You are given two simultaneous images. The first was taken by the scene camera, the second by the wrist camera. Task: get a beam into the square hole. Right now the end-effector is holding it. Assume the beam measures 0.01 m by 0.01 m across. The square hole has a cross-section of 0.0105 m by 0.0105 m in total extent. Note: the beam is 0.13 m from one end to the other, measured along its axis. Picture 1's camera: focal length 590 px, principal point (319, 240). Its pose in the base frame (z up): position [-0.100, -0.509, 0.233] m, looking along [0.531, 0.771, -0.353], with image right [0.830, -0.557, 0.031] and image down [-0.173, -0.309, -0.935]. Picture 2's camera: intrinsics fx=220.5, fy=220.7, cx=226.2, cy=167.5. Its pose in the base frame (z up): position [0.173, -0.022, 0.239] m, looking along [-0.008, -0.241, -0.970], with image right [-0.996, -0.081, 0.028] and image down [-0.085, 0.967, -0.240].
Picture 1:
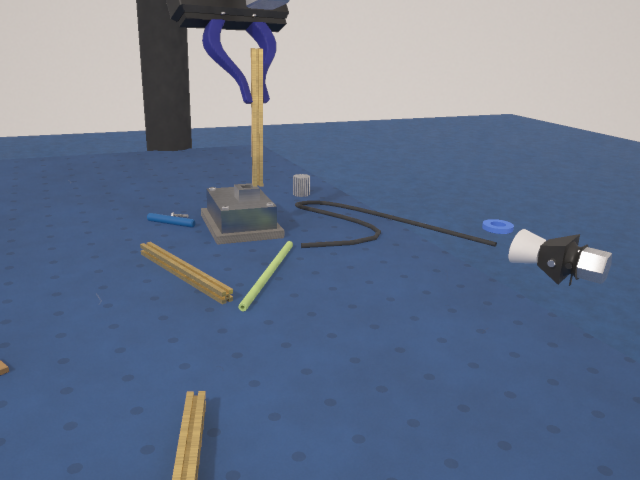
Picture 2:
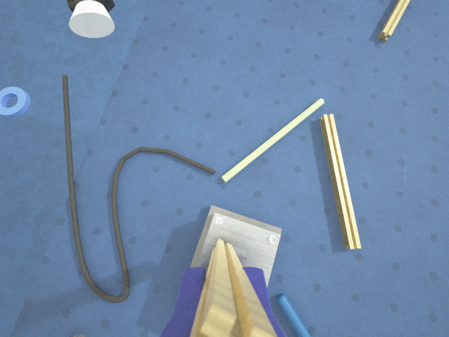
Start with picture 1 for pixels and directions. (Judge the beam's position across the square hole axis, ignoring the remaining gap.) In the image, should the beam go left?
Yes
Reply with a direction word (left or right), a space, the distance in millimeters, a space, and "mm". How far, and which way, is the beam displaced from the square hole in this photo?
right 10.8 mm
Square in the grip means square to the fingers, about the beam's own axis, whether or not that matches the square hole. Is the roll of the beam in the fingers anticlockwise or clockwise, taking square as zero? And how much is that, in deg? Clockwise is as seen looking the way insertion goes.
Clockwise, 26 degrees
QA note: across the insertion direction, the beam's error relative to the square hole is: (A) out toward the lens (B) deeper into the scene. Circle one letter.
A
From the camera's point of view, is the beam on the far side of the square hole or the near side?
The near side
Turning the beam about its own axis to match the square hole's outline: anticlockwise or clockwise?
Anticlockwise
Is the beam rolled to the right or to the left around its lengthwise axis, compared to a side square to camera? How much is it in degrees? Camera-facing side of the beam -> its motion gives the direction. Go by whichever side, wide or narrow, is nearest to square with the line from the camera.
Hard to tell from this view: probably between 3 degrees left and 43 degrees right. I'd look again from closer, or from another side.
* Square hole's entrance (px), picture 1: (246, 186)
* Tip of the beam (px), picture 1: (257, 185)
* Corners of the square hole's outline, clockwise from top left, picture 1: (240, 185), (250, 184), (253, 187), (242, 188)
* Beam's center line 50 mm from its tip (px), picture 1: (257, 135)
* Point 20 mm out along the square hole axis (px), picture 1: (246, 167)
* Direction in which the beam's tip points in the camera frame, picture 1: [-0.03, 0.94, 0.35]
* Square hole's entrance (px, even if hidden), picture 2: (228, 267)
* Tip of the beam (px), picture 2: (222, 248)
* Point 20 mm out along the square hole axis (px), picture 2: (229, 273)
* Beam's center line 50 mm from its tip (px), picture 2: (222, 260)
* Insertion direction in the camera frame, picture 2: [-0.03, 0.24, 0.97]
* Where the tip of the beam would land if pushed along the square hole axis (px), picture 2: (222, 247)
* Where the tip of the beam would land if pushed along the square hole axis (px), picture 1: (257, 188)
